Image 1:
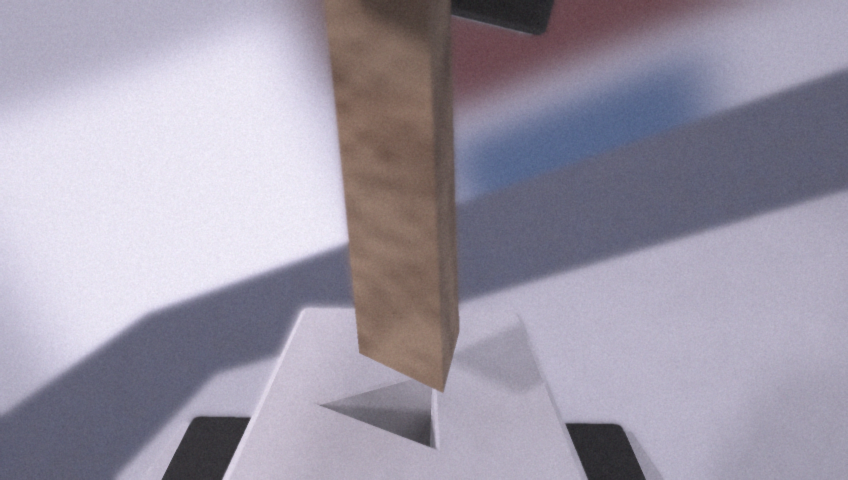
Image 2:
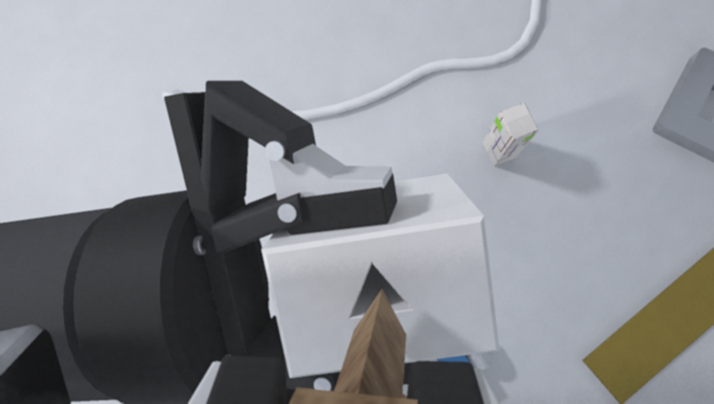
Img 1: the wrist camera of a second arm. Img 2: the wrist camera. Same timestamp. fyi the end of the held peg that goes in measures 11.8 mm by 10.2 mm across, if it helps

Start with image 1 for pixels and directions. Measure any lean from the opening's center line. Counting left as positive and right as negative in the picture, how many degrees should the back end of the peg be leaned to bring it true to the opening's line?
-4.3°

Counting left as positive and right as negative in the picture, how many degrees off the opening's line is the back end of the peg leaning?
4.3°

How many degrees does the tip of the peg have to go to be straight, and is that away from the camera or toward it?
4.3°, toward the camera

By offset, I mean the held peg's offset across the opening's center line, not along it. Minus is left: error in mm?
2.6 mm

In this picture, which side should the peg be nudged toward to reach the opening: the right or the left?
It should be nudged toward the left.

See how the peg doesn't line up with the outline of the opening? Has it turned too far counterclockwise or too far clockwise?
clockwise

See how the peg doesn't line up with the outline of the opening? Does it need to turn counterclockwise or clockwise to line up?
counterclockwise

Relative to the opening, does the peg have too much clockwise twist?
Yes.
